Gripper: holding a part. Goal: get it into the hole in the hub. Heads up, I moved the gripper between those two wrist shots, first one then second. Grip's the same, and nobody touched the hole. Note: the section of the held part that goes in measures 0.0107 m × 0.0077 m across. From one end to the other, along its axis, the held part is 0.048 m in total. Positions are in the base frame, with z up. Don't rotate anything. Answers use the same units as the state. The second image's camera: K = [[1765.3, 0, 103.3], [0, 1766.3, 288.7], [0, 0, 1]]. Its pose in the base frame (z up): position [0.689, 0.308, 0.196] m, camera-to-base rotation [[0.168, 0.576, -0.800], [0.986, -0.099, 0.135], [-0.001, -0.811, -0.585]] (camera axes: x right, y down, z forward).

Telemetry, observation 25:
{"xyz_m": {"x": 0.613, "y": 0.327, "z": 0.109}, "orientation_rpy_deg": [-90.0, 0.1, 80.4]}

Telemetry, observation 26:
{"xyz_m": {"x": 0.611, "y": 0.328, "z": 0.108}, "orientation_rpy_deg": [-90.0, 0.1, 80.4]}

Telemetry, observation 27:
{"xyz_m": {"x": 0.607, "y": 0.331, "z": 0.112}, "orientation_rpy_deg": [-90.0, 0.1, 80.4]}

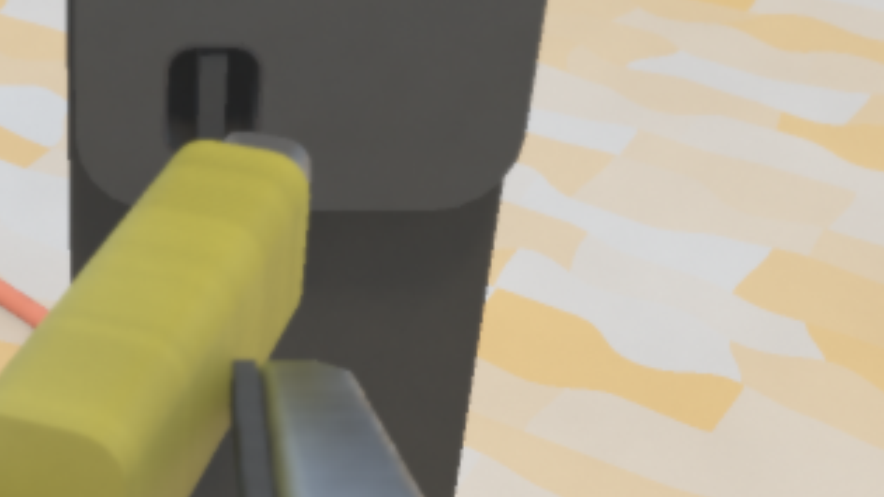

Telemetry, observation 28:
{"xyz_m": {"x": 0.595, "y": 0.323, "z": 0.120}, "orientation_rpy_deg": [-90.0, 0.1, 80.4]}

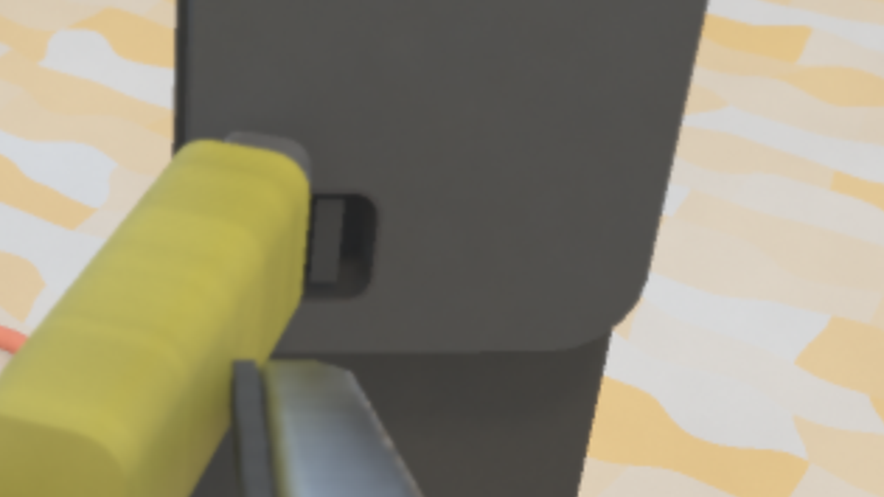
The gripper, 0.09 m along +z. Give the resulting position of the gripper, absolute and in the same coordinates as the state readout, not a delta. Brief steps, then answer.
Now at {"x": 0.595, "y": 0.323, "z": 0.120}
Move by {"x": 0.000, "y": 0.000, "z": 0.090}
x: 0.595 + 0.000 = 0.595
y: 0.323 + 0.000 = 0.323
z: 0.120 + 0.090 = 0.210
Answer: {"x": 0.595, "y": 0.323, "z": 0.210}
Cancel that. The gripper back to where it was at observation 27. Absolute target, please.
{"x": 0.607, "y": 0.331, "z": 0.112}
